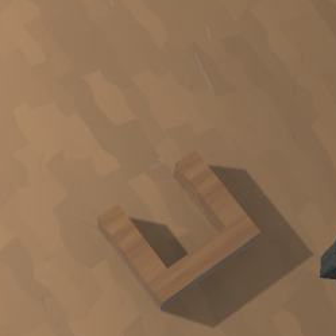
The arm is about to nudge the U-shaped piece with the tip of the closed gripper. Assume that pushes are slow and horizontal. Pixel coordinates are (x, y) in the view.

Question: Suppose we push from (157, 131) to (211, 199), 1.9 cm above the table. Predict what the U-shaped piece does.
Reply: It slides, and turns clockwise by about 25° (seen from above).
